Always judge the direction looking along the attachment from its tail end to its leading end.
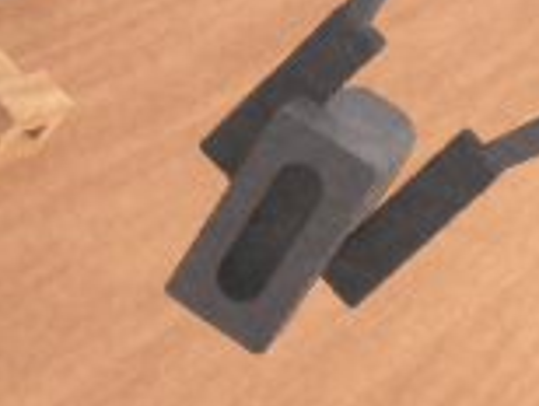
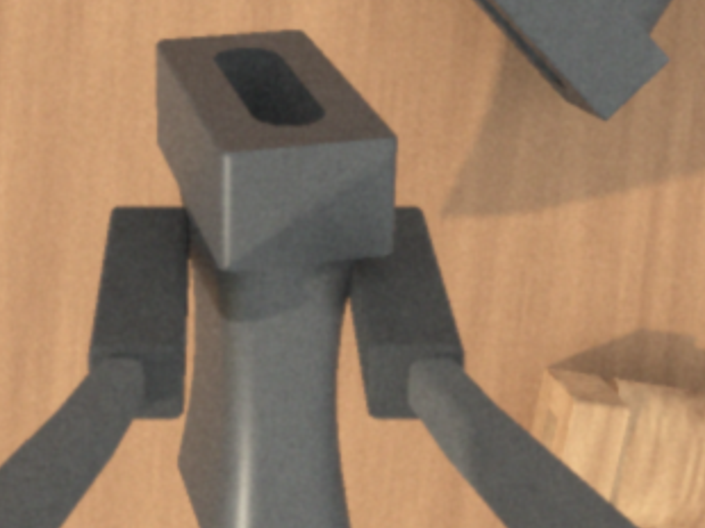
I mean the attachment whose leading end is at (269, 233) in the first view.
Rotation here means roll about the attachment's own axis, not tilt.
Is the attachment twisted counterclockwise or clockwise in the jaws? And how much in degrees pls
clockwise, 13.2 degrees
